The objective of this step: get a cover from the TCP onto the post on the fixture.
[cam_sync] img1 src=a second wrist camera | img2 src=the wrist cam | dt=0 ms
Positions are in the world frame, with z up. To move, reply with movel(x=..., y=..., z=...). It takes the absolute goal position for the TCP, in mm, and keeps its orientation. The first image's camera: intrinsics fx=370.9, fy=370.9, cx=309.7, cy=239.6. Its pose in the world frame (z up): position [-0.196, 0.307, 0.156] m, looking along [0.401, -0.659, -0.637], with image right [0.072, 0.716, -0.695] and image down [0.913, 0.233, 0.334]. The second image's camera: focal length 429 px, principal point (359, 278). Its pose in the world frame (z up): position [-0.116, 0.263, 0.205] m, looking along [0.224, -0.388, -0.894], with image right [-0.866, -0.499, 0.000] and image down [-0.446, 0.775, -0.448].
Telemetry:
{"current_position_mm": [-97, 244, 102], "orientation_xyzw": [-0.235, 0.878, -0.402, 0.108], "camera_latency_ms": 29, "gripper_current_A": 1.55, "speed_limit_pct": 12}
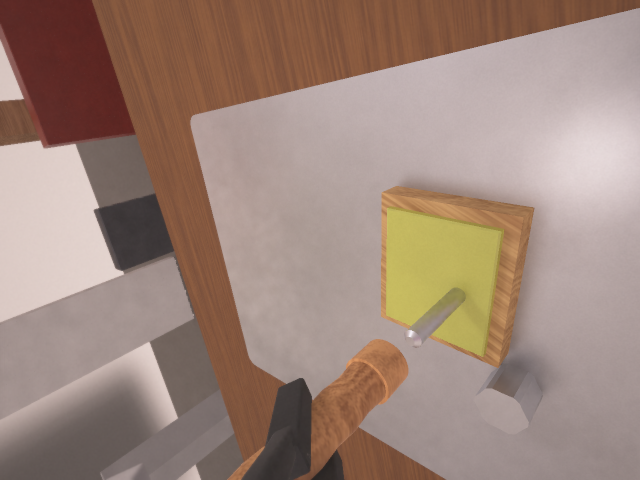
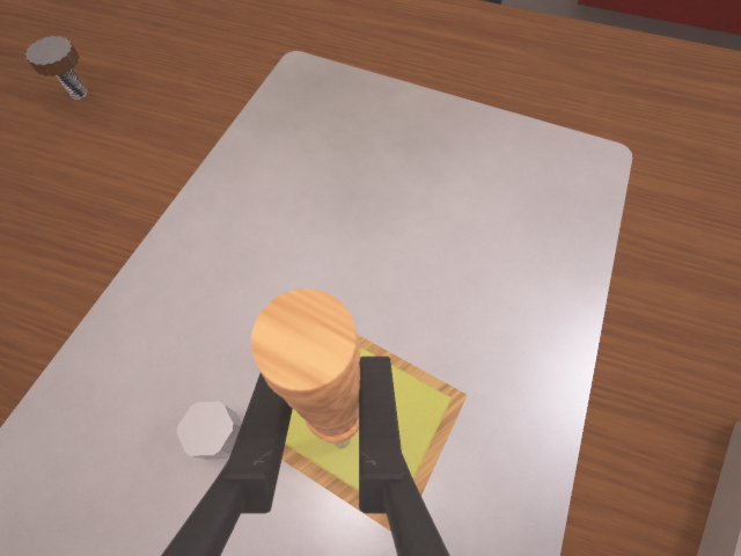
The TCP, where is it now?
[-97, 244, 102]
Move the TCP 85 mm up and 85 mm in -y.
movel(x=-97, y=159, z=187)
